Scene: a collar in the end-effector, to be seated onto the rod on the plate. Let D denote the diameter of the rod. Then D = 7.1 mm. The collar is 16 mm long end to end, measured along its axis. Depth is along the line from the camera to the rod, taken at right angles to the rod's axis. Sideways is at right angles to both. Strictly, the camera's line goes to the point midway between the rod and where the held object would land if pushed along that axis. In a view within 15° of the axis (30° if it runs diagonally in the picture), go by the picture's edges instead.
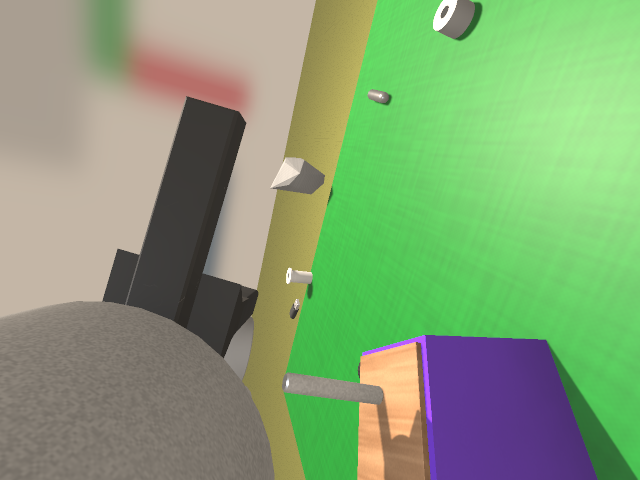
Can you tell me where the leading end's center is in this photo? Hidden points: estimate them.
(245, 349)

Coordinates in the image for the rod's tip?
(284, 381)

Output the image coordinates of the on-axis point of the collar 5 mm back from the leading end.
(231, 347)

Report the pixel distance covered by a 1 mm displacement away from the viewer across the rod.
0.7

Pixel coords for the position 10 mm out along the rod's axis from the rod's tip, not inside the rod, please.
(258, 378)

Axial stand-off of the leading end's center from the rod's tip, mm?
18 mm

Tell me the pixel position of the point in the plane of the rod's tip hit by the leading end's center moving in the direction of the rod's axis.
(291, 357)

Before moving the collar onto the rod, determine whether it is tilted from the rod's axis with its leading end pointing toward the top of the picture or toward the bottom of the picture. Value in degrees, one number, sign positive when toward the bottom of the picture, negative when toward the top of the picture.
-2

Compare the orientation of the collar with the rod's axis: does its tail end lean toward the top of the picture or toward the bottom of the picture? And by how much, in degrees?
Down, 2°

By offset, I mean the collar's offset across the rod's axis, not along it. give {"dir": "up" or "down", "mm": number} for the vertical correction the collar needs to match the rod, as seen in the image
{"dir": "down", "mm": 9}

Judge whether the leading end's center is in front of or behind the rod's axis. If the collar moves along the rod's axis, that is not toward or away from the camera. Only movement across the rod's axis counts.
In front

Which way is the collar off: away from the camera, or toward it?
toward
